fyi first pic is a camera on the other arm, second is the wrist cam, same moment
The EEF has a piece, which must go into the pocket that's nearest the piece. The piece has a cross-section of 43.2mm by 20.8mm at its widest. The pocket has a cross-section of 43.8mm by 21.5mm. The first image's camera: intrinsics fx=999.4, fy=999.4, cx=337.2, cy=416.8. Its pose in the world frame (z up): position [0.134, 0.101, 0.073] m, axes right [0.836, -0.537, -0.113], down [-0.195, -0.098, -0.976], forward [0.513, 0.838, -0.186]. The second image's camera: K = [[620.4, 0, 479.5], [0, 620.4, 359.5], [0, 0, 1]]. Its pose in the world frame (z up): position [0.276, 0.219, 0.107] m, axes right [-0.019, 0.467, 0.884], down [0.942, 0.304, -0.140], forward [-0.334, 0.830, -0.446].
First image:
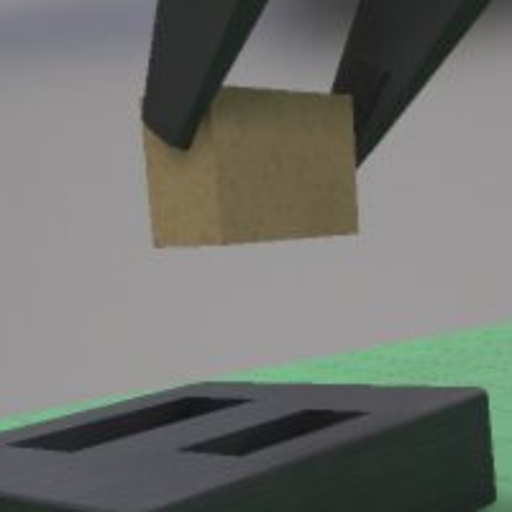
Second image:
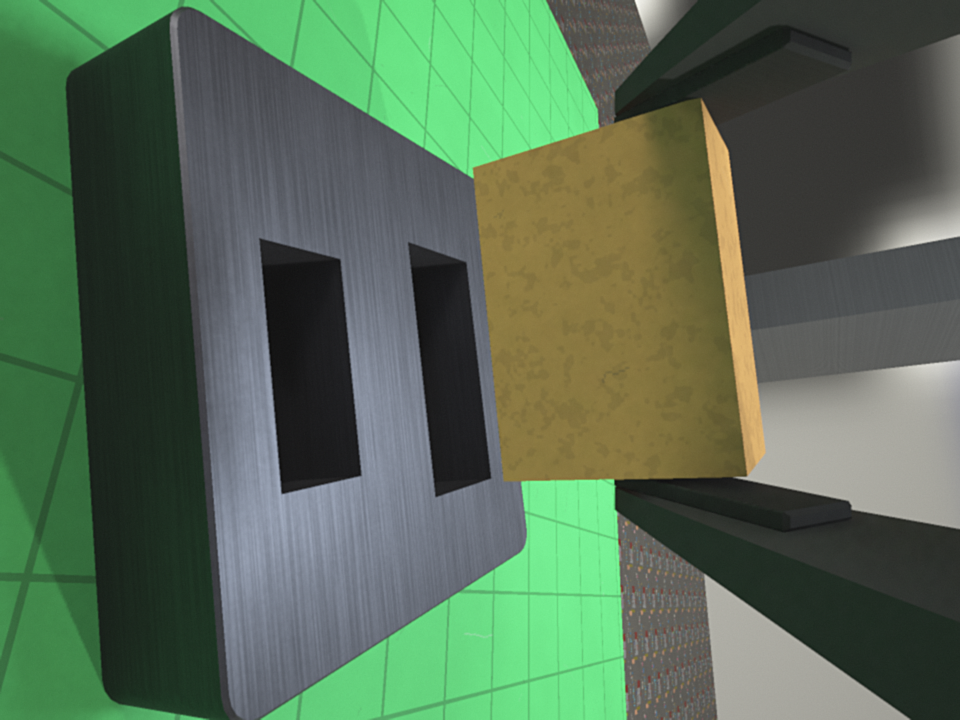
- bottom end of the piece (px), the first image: [260, 240]
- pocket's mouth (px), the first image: [277, 430]
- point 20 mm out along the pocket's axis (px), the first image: [266, 344]
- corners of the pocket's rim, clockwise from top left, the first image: [173, 450], [307, 409], [373, 412], [240, 456]
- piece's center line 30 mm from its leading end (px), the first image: [250, 98]
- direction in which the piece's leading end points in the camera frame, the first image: [0.06, 0.98, 0.20]
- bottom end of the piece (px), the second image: [521, 326]
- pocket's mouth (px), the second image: [313, 365]
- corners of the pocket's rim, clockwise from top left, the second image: [259, 238], [340, 258], [361, 475], [281, 494]
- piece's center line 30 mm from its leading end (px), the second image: [732, 292]
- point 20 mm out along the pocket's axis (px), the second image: [403, 349]
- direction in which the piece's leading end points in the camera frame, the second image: [-0.86, 0.11, 0.49]
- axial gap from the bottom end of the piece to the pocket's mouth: 42.9 mm
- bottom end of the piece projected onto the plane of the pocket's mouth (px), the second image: [305, 365]
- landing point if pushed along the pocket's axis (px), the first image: [284, 431]
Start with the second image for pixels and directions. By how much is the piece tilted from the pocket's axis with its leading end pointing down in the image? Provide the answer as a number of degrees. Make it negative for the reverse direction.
-1.1
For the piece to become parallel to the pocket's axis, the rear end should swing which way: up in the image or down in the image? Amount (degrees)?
up, 1.1 degrees
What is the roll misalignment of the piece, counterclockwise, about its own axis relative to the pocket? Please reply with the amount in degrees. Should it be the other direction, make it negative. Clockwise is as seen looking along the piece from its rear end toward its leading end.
0.7
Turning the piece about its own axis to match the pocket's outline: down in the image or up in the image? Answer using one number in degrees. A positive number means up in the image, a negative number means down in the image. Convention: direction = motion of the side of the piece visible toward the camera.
0.7
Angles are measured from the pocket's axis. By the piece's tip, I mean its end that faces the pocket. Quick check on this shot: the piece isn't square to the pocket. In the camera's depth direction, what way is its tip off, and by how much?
Away from the camera, 3.1°
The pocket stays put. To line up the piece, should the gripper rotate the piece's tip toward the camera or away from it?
Rotate the tip 3.1° toward the camera.
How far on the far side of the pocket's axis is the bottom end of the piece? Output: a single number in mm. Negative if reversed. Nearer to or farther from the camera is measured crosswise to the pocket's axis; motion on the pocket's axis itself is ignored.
-2.3
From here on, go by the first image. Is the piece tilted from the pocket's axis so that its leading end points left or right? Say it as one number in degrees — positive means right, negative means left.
-3.1
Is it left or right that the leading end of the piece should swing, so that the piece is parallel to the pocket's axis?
right
